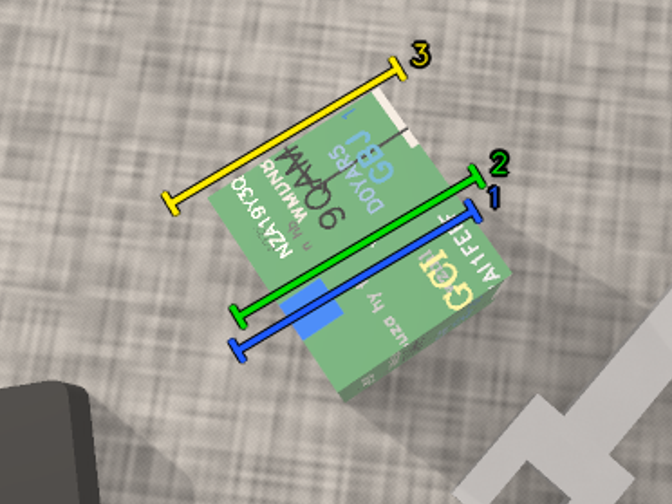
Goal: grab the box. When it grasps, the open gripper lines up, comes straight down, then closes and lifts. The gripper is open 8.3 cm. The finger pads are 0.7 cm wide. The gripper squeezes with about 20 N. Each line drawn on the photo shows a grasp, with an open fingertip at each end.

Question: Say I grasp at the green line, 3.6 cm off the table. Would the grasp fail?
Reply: No.
